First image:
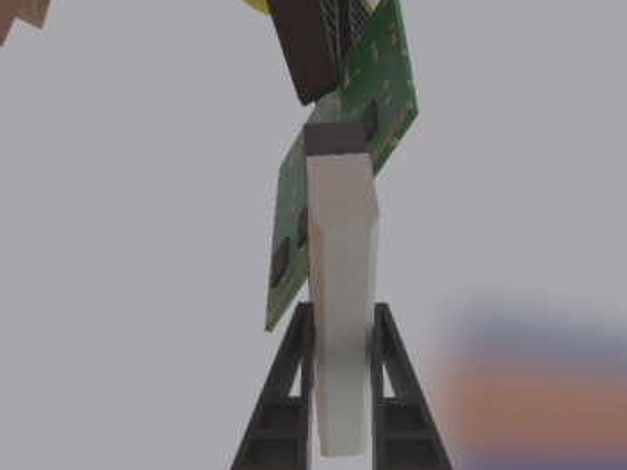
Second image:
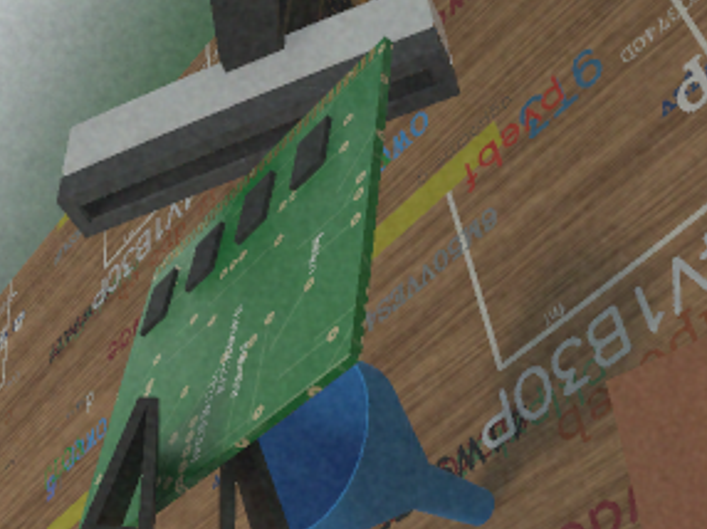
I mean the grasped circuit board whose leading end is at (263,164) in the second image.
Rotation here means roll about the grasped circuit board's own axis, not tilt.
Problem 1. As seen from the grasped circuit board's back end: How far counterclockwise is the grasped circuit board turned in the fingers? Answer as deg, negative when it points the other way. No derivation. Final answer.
-32
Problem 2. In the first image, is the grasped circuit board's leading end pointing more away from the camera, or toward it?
toward
